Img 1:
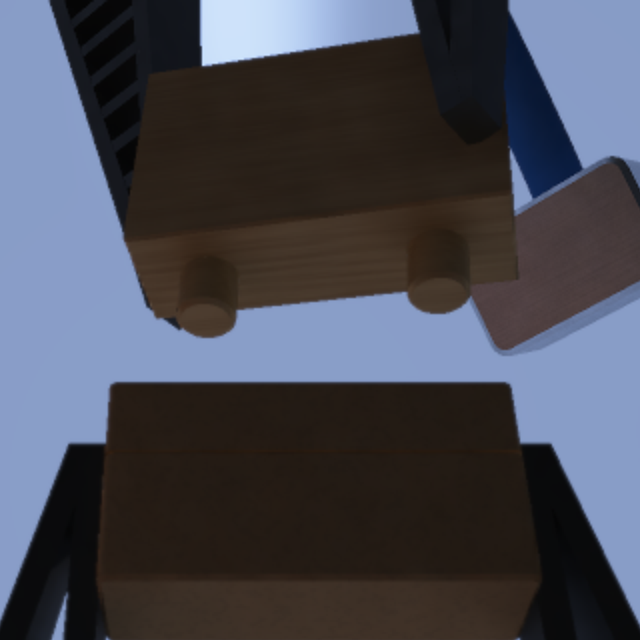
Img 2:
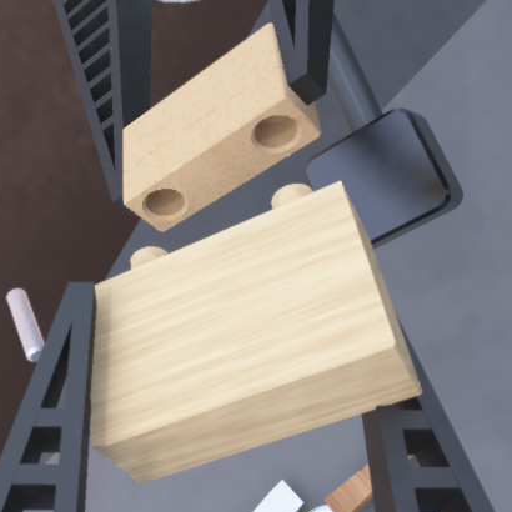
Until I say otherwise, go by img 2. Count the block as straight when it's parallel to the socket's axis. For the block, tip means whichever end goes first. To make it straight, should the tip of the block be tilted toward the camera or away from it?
The tip should be tilted 2° toward the camera.

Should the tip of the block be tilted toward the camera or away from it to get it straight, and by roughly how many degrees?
Toward the camera, 2°

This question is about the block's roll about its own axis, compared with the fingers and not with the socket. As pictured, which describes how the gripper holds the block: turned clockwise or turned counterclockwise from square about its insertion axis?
It's held turned counterclockwise from square.

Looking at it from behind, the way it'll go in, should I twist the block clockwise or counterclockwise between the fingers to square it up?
clockwise

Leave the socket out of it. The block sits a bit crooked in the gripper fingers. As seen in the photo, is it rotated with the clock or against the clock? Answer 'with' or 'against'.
against

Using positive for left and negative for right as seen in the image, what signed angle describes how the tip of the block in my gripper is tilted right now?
3°

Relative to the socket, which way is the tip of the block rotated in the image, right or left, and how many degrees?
Left, 3 degrees

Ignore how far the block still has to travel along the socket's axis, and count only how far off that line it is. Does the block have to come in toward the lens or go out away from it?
out

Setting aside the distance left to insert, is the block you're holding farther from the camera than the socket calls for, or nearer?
Nearer

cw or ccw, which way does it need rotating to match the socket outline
ccw

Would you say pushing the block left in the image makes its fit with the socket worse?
Yes

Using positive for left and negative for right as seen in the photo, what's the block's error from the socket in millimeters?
+1.0 mm

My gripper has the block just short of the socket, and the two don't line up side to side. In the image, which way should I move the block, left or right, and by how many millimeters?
Right, 1.0 mm
